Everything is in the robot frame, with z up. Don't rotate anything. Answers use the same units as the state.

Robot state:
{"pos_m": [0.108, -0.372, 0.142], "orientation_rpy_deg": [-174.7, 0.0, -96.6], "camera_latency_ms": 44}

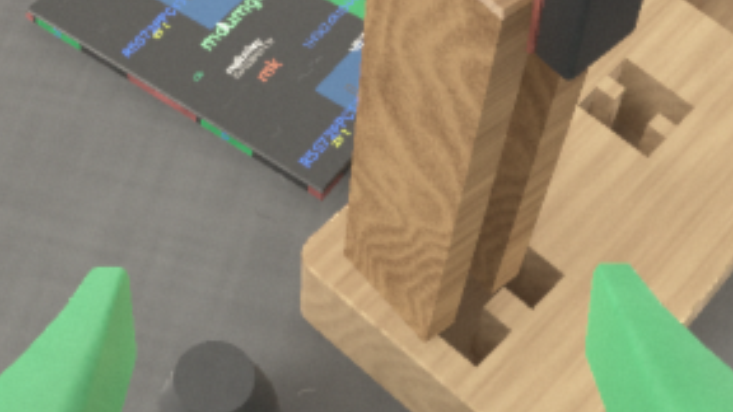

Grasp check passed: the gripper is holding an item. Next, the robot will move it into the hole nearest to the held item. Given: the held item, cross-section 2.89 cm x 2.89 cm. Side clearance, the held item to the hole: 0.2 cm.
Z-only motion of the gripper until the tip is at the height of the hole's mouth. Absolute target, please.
[0.108, -0.372, 0.142]
